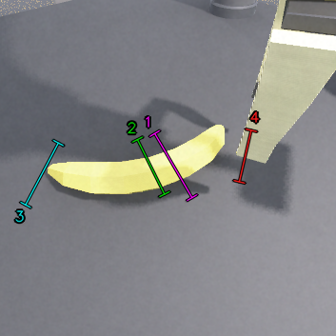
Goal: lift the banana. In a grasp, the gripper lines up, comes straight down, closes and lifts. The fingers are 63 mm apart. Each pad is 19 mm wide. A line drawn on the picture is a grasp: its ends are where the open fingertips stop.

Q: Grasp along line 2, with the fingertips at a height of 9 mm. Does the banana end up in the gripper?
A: Yes
